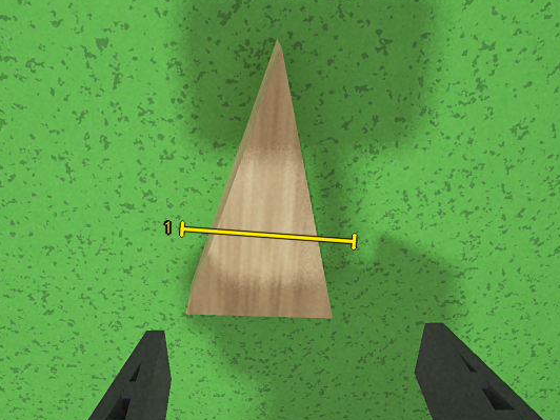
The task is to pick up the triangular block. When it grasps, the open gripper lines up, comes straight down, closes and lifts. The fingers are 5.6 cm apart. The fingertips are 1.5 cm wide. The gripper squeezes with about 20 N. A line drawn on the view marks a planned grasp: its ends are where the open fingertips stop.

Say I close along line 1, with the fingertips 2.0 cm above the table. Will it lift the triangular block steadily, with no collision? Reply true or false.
false
